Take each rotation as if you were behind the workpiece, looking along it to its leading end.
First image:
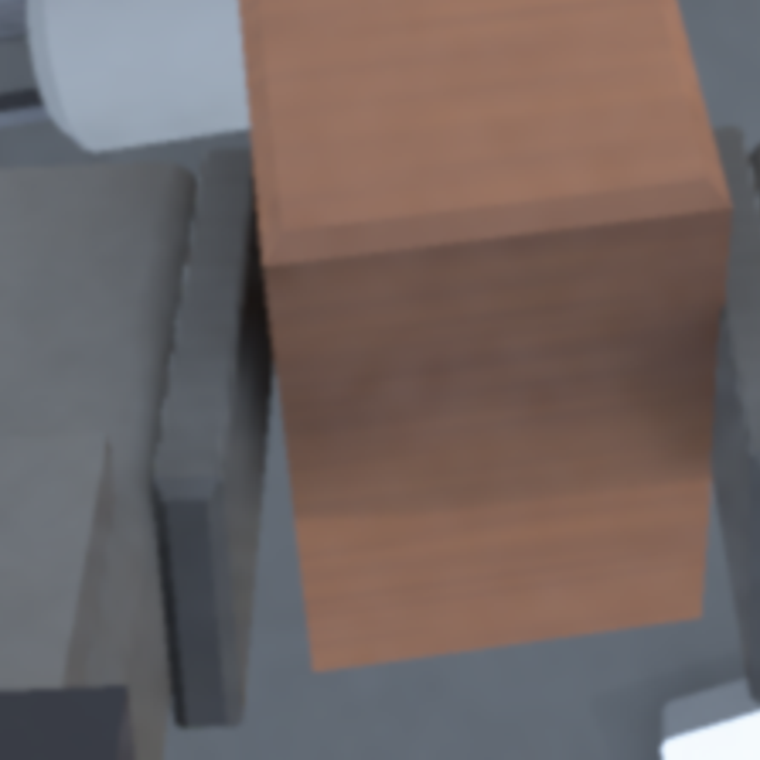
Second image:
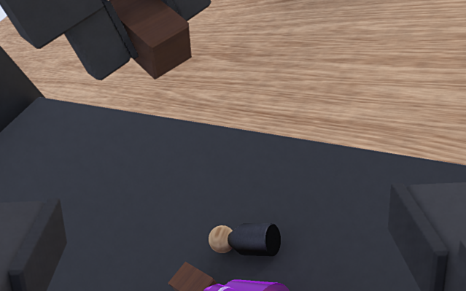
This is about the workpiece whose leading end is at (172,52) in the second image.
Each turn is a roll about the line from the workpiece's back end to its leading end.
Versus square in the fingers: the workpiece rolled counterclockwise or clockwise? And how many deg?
6 degrees counterclockwise
